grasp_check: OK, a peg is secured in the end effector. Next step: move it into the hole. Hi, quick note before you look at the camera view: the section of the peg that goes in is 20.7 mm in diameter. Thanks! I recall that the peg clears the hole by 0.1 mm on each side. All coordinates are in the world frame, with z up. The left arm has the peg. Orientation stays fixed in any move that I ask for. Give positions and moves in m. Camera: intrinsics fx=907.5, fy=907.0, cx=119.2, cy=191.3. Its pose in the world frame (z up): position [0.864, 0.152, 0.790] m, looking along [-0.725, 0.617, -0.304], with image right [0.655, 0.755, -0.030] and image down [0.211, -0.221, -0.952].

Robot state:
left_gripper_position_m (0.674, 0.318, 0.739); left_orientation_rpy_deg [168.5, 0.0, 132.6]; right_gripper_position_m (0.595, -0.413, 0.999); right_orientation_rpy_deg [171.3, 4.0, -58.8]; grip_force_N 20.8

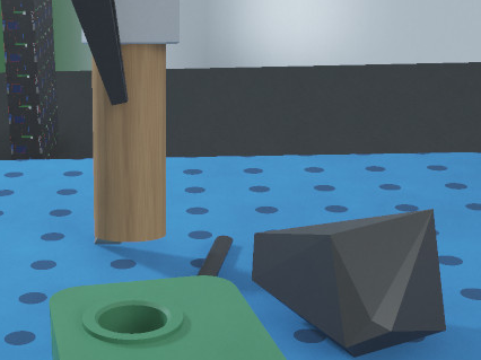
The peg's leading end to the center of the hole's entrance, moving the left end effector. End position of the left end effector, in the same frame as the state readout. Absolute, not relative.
(0.672, 0.320, 0.711)
